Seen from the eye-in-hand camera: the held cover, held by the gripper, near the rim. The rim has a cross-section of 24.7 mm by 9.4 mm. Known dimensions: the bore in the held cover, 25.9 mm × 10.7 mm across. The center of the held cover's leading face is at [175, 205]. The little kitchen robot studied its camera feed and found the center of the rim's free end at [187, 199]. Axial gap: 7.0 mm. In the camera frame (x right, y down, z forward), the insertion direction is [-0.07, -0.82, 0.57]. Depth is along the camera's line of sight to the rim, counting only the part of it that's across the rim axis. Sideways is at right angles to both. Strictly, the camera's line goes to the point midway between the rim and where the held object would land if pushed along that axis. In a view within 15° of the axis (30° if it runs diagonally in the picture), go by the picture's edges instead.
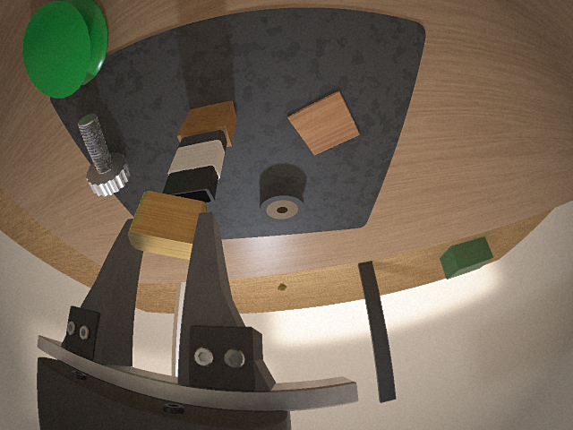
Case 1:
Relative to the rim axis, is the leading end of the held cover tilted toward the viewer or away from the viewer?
Away
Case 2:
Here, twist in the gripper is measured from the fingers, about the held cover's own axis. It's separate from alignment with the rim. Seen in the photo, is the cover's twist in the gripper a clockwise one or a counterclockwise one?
It's a clockwise twist.
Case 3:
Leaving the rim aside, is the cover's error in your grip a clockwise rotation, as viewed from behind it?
Yes
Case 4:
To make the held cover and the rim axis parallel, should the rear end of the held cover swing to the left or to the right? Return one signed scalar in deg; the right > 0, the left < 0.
1
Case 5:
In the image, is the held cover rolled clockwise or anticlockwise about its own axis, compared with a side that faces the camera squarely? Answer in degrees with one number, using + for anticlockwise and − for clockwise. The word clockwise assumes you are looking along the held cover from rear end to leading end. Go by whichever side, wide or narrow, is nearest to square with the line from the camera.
11
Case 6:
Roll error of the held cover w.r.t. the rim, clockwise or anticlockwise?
Clockwise
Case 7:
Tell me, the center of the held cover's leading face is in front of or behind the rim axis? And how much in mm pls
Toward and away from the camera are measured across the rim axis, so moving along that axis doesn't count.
In front, 3 mm
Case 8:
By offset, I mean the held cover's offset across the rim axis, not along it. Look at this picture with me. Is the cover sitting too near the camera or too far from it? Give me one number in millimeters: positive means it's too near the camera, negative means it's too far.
+3 mm
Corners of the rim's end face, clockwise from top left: [159, 196], [208, 188], [215, 202], [169, 208]
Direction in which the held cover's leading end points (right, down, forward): [-0.07, -0.78, 0.62]
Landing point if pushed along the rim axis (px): [178, 192]
